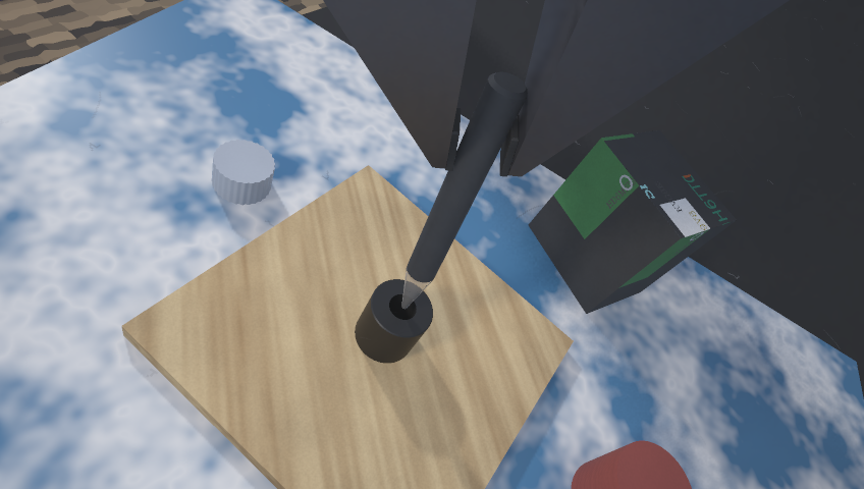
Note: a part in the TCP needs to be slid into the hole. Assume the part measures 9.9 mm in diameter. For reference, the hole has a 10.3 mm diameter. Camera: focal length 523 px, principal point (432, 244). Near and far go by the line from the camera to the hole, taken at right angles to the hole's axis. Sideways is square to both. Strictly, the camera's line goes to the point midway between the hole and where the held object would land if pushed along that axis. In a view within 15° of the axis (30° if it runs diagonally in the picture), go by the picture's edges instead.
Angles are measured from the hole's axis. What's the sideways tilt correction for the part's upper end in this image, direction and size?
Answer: Right, 5°
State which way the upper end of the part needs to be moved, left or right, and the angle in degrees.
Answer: Right, 5 degrees
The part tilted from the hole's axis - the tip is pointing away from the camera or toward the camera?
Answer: toward
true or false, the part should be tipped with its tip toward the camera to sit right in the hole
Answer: false
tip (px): (404, 306)
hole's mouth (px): (402, 306)
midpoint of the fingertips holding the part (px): (476, 161)
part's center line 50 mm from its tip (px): (448, 212)
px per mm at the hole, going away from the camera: 2.3
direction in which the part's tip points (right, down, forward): [-0.29, 0.63, 0.72]
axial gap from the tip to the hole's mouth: 0.0015 m
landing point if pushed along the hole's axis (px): (402, 308)
